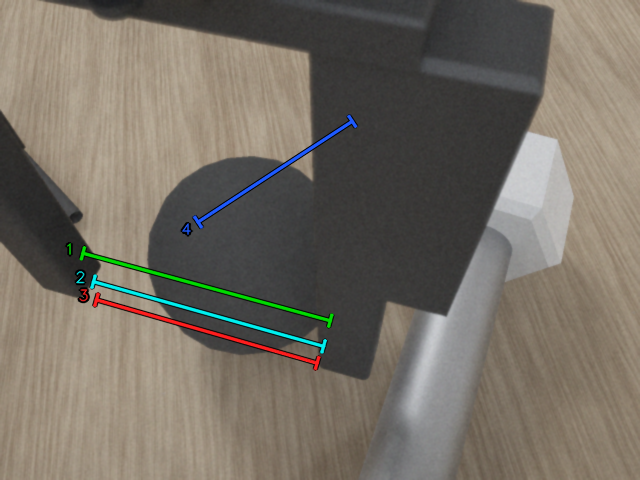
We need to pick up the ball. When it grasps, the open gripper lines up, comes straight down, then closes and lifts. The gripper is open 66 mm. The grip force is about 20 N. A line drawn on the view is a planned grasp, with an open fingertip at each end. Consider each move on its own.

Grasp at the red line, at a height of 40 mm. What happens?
A finger catches its edge, and pushes it aside.

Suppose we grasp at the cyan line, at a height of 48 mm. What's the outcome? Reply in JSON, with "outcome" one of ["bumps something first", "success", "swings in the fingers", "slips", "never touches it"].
{"outcome": "slips"}
